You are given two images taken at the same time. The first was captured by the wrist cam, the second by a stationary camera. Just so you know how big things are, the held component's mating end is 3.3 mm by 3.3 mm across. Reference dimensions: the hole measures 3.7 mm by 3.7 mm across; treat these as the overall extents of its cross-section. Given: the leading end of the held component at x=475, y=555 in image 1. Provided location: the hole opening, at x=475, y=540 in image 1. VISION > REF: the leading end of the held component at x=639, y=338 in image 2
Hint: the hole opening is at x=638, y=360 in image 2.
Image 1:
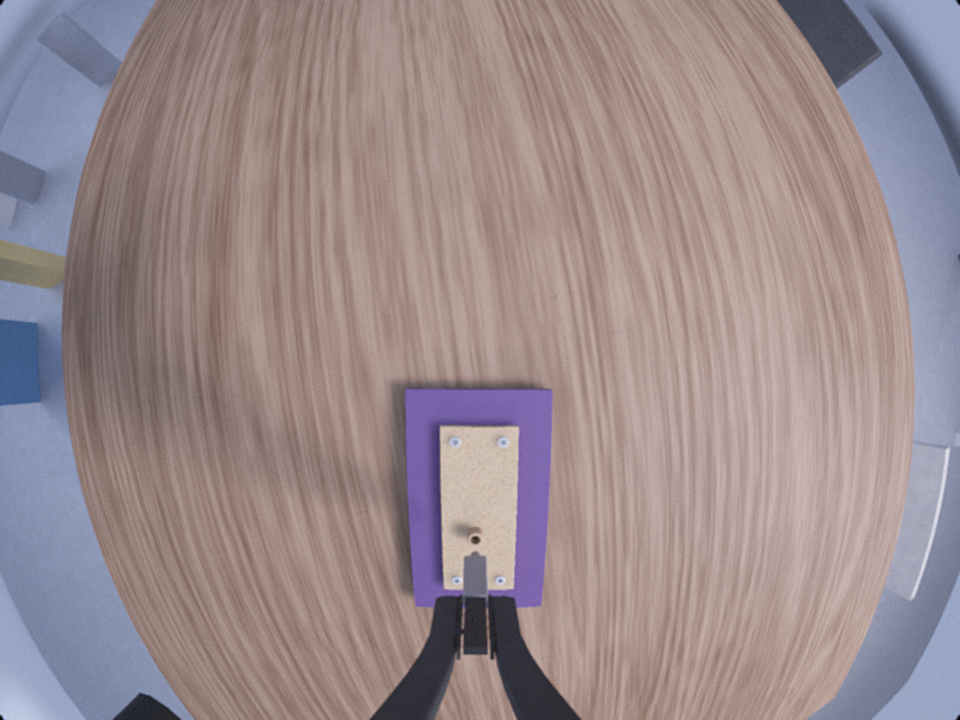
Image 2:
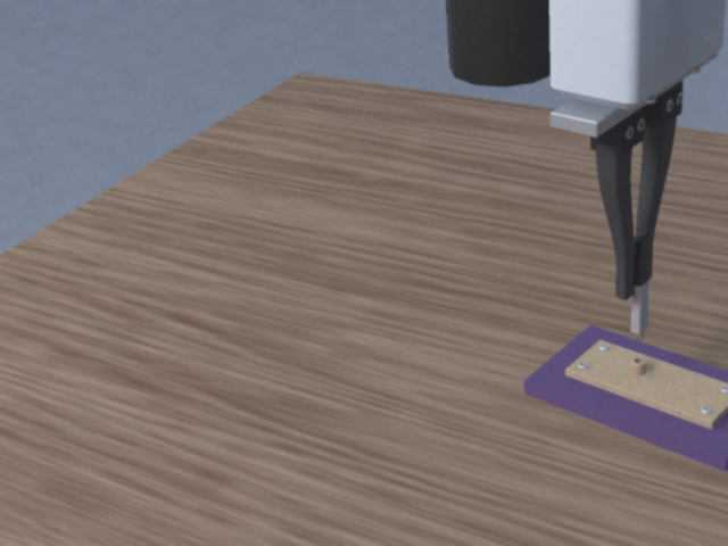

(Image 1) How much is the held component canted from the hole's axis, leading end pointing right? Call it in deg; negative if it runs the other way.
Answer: 0
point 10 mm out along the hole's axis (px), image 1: x=475, y=553
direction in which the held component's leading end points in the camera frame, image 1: [-0.01, 0.01, 1.00]
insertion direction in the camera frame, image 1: [-0.01, 0.01, 1.00]
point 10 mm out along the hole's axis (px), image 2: x=639, y=341
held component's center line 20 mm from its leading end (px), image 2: x=640, y=297
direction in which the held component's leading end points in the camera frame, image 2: [0.09, 0.87, 0.49]
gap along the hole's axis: 11.4 mm
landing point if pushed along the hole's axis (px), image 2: x=638, y=360
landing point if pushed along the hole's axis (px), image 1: x=475, y=540
